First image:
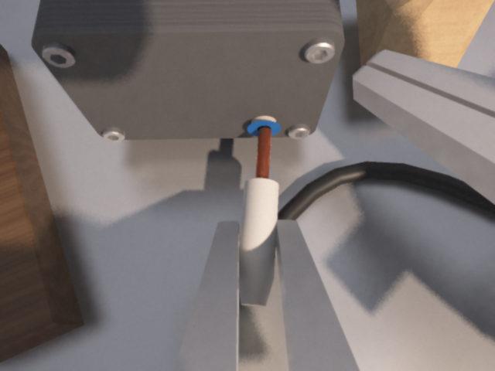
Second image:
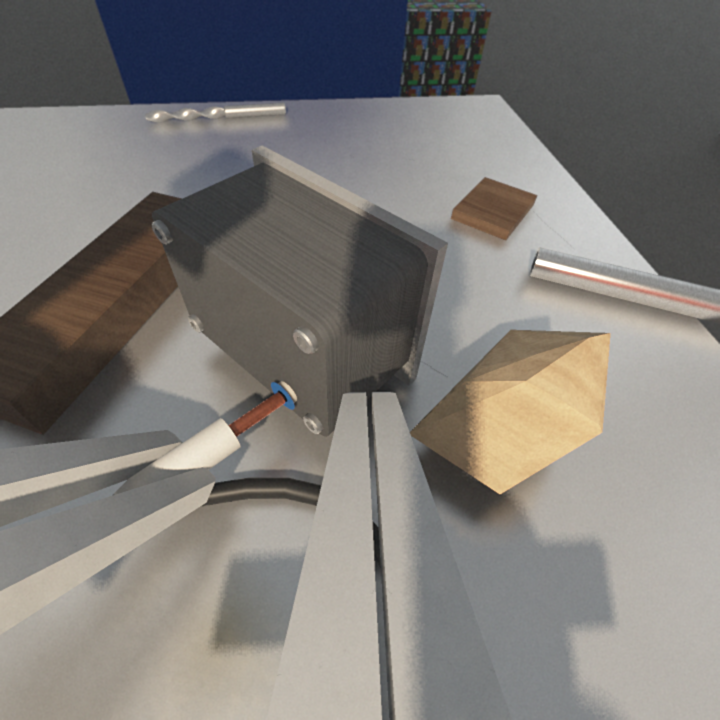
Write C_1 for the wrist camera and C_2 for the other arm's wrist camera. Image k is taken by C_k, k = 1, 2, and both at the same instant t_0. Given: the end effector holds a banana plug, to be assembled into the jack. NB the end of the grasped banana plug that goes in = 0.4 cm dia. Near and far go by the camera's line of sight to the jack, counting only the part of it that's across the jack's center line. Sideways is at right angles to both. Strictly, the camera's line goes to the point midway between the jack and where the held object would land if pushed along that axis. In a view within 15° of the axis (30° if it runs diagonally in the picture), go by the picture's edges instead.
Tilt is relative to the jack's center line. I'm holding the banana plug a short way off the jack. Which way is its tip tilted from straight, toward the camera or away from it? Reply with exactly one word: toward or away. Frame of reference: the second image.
toward
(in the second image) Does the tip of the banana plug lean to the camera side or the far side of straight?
It leans to the camera side, by 2.8°.
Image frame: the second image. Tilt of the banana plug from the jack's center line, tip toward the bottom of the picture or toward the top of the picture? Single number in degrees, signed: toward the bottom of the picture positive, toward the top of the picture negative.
4.5
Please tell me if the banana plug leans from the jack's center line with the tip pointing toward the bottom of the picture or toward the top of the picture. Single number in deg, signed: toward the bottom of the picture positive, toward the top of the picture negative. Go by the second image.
4.5
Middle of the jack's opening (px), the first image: [264, 128]
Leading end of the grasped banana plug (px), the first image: [265, 129]
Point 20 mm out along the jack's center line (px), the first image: [266, 190]
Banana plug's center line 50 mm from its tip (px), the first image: [253, 299]
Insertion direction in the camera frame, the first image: [-0.02, -0.94, 0.35]
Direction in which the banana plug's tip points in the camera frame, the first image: [0.07, -0.94, 0.35]
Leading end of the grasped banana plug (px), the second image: [282, 396]
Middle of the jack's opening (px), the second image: [282, 396]
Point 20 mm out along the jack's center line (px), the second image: [228, 440]
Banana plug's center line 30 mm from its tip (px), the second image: [191, 459]
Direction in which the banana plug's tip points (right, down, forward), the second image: [0.73, -0.51, 0.45]
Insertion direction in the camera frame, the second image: [0.67, -0.56, 0.49]
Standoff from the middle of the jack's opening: 0.3 mm
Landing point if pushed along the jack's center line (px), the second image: [283, 396]
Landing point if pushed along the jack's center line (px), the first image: [265, 128]
